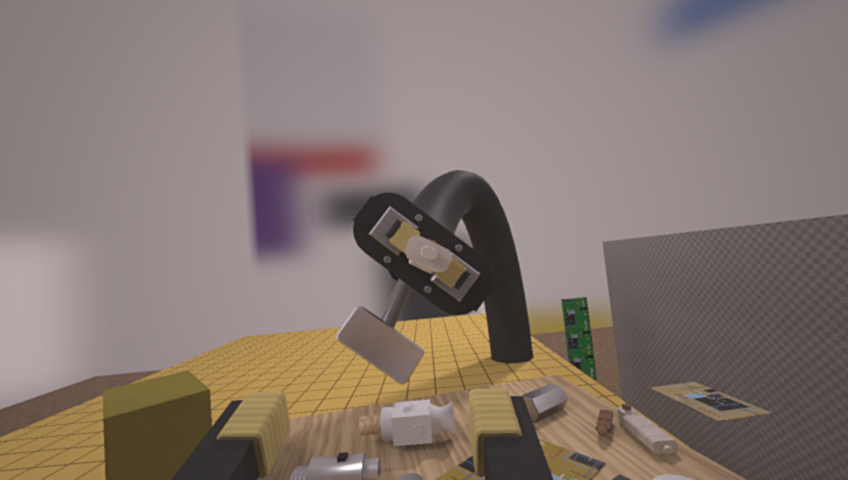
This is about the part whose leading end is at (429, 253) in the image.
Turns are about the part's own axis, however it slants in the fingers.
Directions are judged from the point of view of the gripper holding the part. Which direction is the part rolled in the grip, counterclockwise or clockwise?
clockwise

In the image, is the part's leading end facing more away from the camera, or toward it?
toward

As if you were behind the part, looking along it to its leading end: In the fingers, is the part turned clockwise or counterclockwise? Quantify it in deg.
clockwise, 11°
